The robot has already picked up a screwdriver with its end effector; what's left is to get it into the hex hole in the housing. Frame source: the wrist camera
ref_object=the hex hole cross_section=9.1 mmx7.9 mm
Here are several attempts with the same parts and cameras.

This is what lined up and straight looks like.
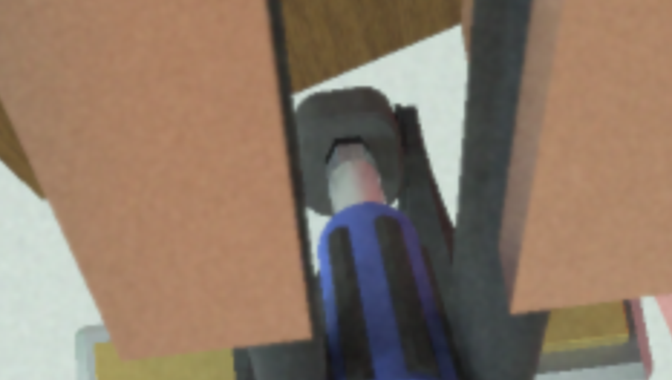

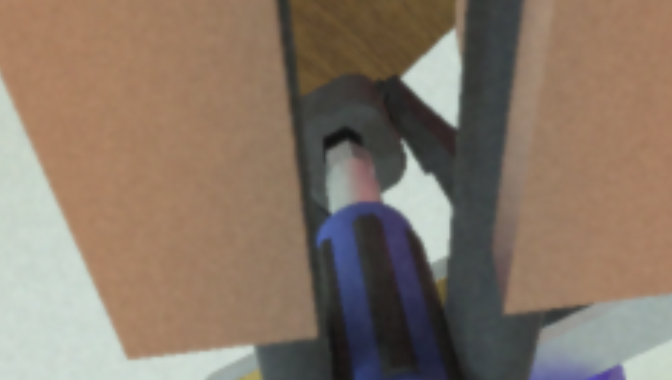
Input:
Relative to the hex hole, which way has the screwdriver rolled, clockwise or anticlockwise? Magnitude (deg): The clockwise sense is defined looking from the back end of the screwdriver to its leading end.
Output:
0°

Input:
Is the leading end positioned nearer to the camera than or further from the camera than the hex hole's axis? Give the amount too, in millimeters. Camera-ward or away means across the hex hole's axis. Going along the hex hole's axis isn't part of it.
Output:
0.0 mm

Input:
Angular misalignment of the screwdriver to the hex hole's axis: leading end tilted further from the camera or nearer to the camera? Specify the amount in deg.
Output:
0°
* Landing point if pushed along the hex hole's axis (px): (344, 150)
